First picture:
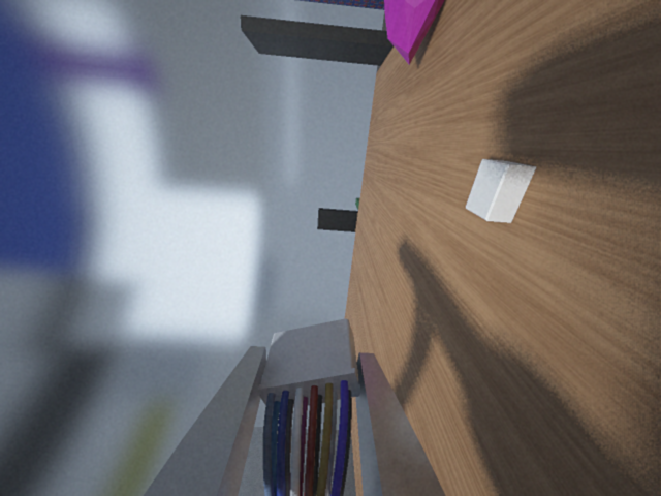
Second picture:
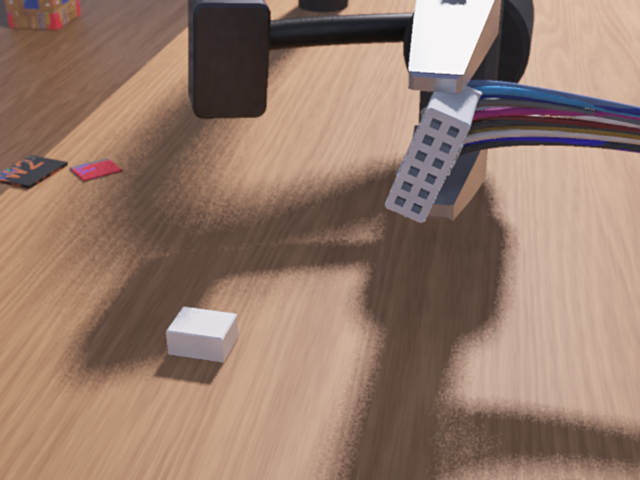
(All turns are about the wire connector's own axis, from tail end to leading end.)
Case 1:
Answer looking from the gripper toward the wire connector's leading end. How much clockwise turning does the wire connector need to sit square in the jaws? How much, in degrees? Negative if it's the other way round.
20.2

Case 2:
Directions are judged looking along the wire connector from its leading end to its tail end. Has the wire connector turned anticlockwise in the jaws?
No

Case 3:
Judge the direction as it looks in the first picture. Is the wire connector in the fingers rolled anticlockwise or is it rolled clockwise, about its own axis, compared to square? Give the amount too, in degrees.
20.2° anticlockwise

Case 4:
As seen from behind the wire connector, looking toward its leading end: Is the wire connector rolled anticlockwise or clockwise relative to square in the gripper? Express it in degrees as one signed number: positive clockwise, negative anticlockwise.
-20.2
